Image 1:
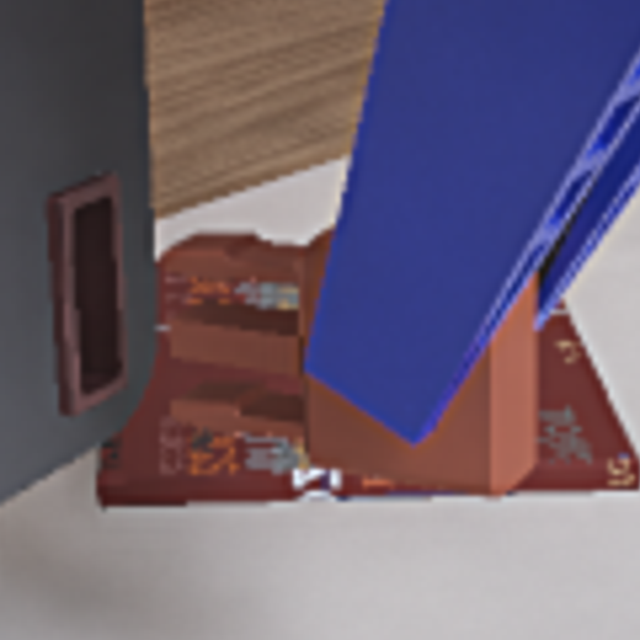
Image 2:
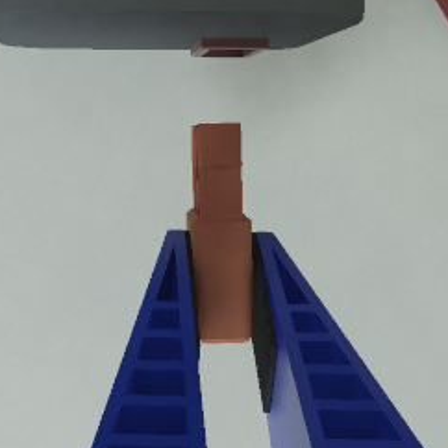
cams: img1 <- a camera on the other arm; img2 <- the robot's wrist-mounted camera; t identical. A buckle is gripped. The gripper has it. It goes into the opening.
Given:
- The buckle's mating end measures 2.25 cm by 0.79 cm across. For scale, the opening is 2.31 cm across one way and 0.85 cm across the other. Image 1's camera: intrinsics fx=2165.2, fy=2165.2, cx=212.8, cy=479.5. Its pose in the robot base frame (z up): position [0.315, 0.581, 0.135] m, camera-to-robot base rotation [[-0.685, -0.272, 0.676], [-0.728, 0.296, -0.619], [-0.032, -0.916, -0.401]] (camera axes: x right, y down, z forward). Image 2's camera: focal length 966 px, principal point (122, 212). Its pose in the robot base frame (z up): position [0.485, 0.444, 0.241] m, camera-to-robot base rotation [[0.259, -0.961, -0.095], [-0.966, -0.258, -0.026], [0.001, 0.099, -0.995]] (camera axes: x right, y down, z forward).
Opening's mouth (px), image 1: (96, 296)
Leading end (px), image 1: (184, 326)
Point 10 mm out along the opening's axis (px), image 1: (168, 309)
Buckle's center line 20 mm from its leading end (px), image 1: (342, 349)
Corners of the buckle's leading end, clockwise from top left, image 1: (160, 251), (197, 231), (207, 398), (172, 421)
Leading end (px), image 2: (214, 123)
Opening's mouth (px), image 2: (227, 53)
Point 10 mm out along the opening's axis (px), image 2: (226, 105)
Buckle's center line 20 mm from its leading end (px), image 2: (217, 225)
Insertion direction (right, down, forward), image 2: [0.01, -1.00, -0.10]
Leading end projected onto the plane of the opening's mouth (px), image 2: (216, 53)
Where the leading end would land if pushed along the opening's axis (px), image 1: (87, 309)
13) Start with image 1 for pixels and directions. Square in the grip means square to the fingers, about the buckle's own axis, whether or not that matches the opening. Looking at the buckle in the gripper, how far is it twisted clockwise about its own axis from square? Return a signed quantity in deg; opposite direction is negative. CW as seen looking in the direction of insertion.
0.0
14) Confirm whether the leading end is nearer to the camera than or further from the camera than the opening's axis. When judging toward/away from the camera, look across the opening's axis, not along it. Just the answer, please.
Nearer
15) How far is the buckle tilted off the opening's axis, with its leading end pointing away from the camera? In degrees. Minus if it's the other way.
-1.5
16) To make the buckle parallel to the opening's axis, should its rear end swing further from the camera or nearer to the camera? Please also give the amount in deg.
1.5 deg nearer
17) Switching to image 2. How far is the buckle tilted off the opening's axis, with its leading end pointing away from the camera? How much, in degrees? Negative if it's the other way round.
1.1
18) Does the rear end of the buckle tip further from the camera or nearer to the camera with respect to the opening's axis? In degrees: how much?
1.1 deg nearer
